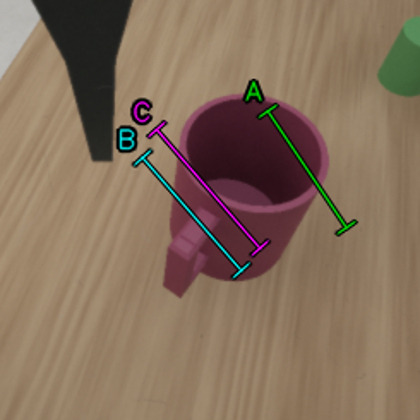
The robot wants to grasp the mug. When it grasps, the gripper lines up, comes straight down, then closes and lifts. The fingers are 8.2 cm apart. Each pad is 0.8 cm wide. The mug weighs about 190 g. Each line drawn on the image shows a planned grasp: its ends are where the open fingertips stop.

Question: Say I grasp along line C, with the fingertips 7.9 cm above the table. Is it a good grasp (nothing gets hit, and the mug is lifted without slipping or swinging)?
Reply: No
